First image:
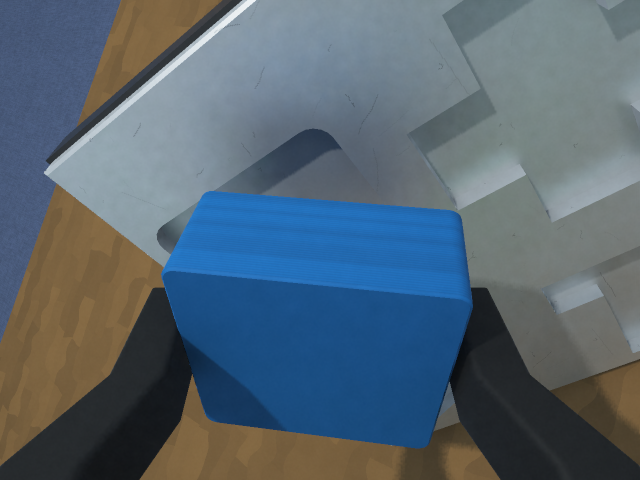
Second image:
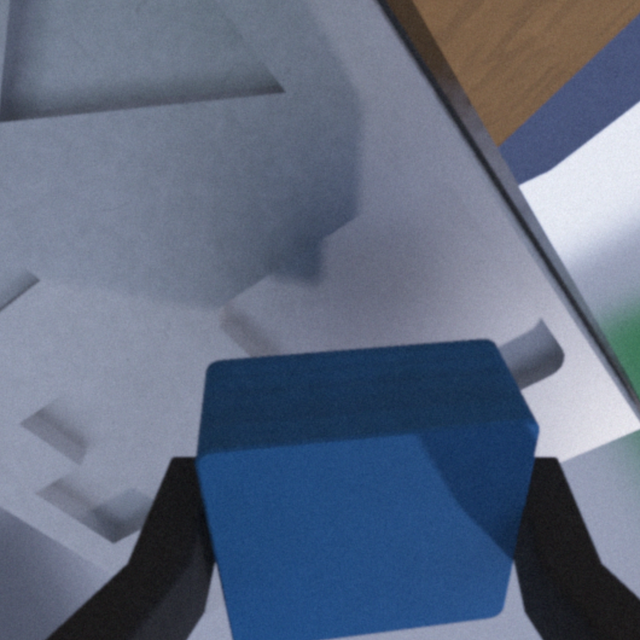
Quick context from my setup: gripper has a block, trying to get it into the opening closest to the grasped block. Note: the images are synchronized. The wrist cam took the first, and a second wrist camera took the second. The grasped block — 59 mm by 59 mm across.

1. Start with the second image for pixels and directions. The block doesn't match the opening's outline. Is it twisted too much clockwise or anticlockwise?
clockwise
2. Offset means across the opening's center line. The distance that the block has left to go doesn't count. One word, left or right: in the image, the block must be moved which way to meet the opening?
right
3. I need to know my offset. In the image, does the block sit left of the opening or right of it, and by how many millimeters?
Left of it, 9.4 mm
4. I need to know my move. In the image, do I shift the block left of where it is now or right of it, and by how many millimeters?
Right of it, 9.4 mm
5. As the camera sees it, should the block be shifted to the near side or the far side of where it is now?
the near side
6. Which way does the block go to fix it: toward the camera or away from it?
Toward the camera, 11.0 mm.
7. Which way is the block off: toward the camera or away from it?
Away from the camera, 11.0 mm.
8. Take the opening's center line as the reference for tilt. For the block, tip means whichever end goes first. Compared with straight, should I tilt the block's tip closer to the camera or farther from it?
Closer to the camera.
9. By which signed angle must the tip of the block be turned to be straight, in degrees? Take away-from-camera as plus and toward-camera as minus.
-2°
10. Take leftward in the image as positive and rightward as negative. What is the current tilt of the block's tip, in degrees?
8°
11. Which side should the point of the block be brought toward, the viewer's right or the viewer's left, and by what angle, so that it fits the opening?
The viewer's right, 8°
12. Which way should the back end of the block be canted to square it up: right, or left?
It should be canted left.
